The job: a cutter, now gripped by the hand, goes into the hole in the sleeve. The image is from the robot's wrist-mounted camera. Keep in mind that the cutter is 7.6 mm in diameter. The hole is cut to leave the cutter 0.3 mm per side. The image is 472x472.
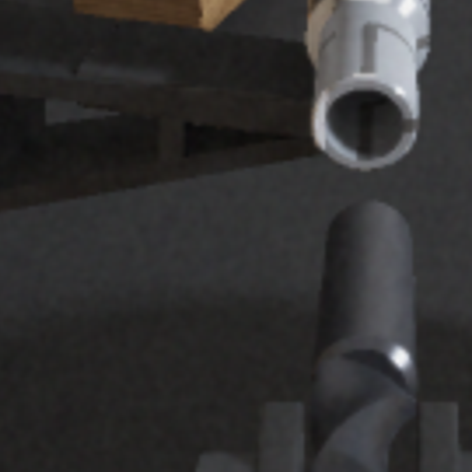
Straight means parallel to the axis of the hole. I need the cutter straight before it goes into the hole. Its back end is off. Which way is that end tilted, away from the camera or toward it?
Toward the camera.
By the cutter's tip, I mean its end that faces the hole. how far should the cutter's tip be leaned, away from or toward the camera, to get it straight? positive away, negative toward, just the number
-11.9°
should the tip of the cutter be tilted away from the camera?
no
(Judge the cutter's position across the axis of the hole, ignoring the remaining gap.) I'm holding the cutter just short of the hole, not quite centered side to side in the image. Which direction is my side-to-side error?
Rightward.
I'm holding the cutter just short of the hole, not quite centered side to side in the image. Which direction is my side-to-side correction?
Leftward.
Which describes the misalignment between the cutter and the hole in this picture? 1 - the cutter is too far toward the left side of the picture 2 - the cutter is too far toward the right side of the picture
2
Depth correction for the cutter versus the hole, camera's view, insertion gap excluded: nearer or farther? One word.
farther
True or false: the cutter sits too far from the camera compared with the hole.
False
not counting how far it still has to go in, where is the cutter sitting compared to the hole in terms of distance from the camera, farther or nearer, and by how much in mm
nearer, 2 mm
